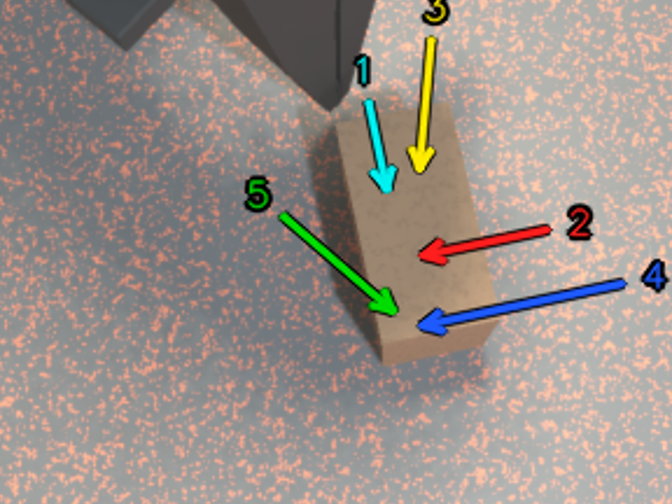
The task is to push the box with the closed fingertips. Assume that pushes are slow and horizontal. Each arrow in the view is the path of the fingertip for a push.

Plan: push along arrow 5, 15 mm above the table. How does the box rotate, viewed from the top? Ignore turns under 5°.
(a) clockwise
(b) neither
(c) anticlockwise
c
